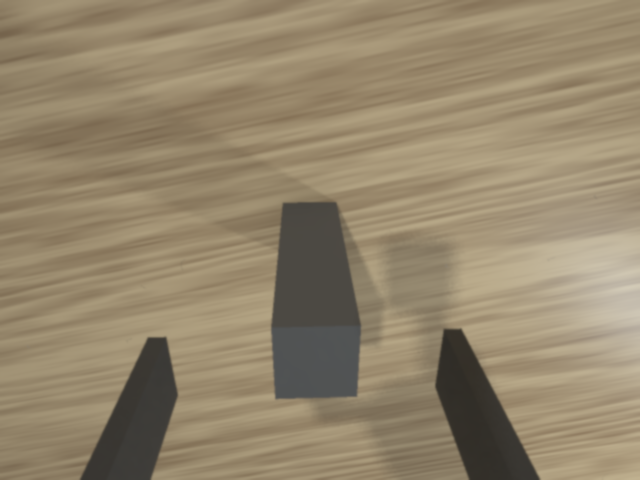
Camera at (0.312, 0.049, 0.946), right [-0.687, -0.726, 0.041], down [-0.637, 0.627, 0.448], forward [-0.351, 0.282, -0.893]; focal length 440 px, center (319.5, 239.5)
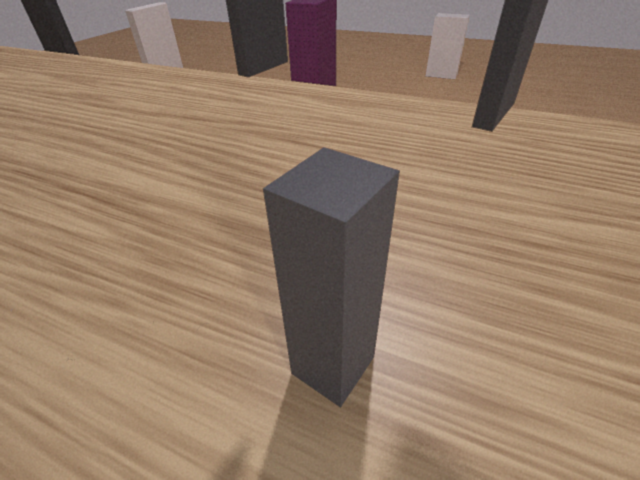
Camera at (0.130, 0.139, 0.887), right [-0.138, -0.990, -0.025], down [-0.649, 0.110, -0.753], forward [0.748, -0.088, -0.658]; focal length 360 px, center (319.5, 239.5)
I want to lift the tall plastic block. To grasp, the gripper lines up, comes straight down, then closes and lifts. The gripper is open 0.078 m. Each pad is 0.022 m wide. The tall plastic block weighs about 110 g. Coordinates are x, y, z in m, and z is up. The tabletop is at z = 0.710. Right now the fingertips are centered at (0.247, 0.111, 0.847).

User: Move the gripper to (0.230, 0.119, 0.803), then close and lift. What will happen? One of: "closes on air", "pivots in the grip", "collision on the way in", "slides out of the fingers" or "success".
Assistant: success

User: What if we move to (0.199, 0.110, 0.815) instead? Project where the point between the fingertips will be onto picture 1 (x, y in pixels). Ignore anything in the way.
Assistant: (390, 370)

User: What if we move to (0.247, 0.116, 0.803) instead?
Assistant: (294, 290)

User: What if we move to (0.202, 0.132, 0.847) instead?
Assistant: (353, 467)

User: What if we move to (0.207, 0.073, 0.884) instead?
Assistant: (549, 479)

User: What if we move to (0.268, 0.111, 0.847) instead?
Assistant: (252, 320)

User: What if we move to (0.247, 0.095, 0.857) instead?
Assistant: (350, 357)

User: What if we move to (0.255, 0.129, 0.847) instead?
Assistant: (241, 382)

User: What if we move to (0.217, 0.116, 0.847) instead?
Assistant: (359, 422)
